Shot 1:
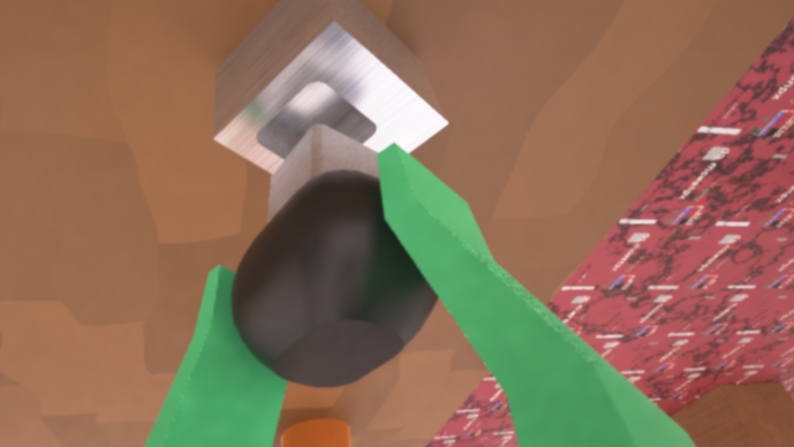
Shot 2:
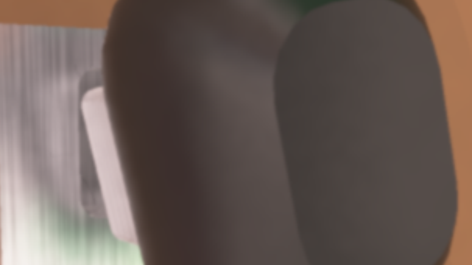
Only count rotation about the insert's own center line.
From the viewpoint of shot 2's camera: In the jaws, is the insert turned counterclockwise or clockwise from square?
Counterclockwise
